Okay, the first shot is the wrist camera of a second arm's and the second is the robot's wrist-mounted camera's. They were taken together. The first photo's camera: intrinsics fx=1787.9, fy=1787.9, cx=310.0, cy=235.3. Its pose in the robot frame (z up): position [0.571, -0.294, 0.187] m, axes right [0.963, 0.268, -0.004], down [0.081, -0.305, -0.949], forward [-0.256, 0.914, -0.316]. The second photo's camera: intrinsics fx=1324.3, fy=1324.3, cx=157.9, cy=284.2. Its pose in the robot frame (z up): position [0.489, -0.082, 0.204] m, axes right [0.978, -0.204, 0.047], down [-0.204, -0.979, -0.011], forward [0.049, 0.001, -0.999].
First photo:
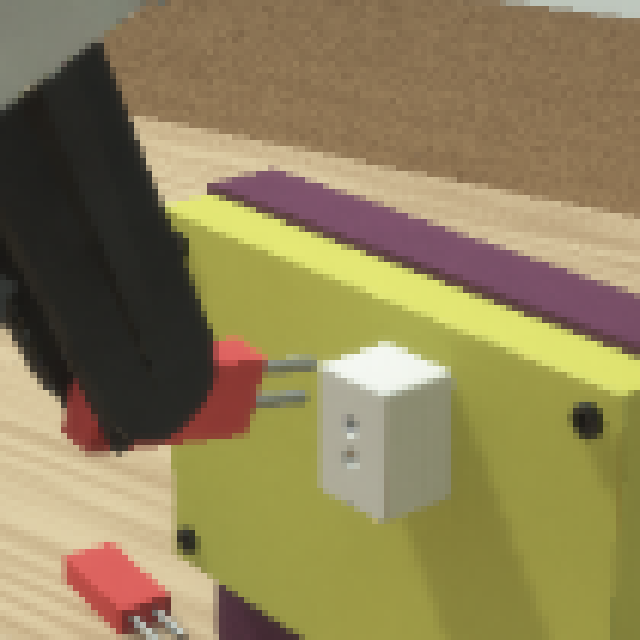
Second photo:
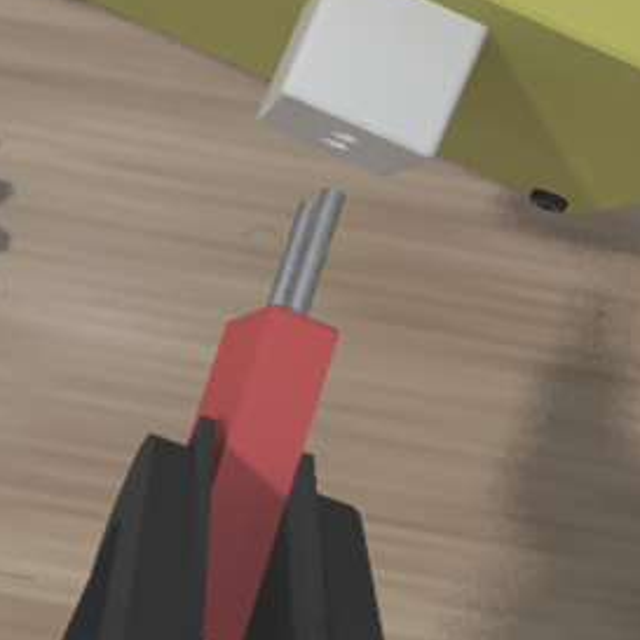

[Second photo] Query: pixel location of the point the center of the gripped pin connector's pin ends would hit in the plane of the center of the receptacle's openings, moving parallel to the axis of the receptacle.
(356, 120)
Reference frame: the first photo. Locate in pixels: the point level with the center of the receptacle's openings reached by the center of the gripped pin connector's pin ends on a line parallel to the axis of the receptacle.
(348, 367)
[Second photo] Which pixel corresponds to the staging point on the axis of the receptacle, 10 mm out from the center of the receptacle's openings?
(295, 236)
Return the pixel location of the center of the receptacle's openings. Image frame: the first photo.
(350, 443)
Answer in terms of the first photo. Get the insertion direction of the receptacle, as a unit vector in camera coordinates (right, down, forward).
[0.78, -0.20, 0.60]
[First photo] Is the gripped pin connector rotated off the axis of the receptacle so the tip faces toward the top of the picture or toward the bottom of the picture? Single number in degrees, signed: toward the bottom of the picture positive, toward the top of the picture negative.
8
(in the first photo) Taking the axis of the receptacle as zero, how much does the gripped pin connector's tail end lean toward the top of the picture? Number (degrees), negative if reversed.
8
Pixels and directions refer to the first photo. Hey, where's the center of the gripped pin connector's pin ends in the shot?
(306, 380)
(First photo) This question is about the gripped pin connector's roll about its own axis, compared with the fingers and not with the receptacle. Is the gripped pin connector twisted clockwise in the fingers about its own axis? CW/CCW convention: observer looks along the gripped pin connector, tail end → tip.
Yes
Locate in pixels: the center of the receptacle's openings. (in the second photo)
(337, 139)
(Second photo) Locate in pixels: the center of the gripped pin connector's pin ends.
(322, 199)
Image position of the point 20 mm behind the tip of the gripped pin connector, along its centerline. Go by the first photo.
(194, 391)
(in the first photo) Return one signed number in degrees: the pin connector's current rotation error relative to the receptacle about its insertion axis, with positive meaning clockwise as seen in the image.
9
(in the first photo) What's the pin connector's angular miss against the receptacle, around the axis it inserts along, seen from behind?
9 degrees clockwise
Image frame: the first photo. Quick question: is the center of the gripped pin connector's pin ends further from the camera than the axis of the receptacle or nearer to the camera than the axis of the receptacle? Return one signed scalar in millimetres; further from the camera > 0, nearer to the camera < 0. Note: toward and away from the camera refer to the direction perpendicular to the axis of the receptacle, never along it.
-5.3
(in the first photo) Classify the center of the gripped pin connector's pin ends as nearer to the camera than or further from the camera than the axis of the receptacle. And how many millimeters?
Nearer, 5.3 mm
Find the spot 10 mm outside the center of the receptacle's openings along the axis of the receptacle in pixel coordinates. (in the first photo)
(294, 463)
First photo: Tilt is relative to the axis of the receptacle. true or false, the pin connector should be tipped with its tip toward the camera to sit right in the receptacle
true
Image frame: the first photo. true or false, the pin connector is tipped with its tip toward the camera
false
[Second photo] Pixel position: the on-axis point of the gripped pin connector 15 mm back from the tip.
(269, 363)
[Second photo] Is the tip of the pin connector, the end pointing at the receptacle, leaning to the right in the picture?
No
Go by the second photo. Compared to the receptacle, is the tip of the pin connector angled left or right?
Left.
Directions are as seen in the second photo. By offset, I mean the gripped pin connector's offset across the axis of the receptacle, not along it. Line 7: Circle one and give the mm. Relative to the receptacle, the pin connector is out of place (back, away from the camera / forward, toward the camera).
Forward, toward the camera, 11.4 mm
